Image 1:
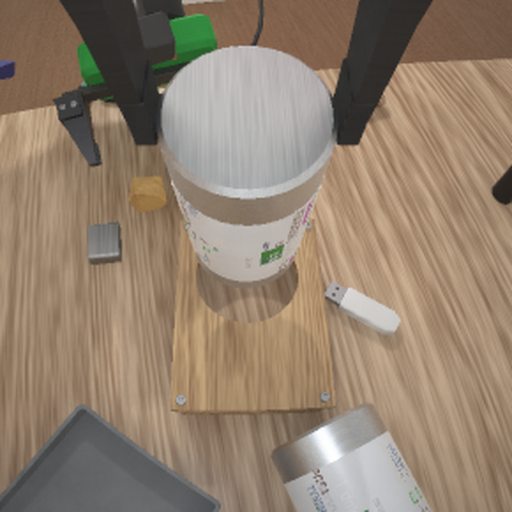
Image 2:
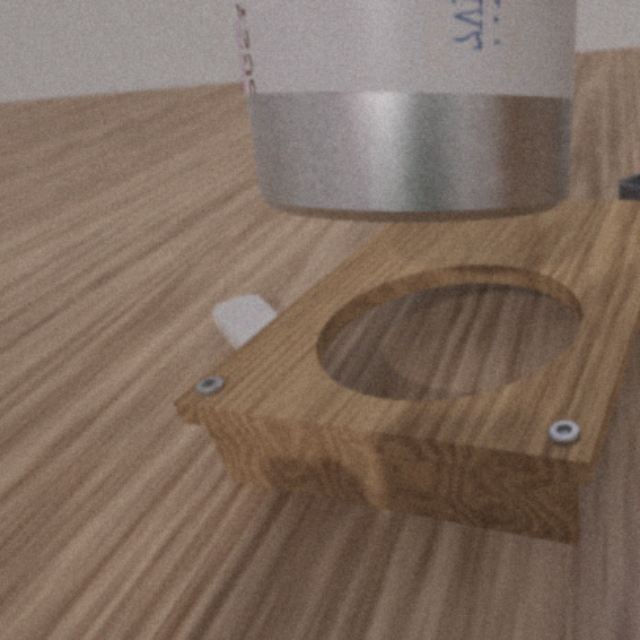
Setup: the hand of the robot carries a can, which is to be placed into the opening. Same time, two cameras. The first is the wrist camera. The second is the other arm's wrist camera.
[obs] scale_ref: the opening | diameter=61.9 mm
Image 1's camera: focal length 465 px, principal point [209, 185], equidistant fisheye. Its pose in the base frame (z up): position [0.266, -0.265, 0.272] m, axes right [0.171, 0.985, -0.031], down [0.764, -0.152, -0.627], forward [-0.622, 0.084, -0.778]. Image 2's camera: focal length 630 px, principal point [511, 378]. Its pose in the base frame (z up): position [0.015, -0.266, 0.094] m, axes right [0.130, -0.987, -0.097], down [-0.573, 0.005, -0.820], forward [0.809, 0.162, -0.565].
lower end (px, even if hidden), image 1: [245, 237]
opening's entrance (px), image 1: [247, 275]
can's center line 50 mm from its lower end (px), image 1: [246, 202]
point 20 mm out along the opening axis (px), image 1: [248, 258]
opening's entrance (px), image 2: [449, 321]
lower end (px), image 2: [419, 201]
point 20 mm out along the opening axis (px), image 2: [435, 240]
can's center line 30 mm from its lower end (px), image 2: [412, 27]
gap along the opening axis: 3.1 cm
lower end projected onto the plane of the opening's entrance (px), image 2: [444, 337]
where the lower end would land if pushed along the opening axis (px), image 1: [244, 265]
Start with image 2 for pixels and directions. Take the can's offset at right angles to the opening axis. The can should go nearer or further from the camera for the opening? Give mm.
Further, 7 mm.
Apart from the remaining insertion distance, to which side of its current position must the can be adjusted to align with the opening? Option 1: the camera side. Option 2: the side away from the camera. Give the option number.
2
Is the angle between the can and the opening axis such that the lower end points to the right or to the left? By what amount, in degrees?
left, 8°
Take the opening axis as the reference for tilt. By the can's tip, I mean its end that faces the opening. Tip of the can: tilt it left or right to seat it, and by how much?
Right by 8°
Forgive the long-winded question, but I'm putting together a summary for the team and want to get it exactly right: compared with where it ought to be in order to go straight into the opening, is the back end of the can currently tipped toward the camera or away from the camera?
Away
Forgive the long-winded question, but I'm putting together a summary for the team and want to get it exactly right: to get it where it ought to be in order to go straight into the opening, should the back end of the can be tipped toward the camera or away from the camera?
Toward
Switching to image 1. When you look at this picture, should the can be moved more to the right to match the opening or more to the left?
right
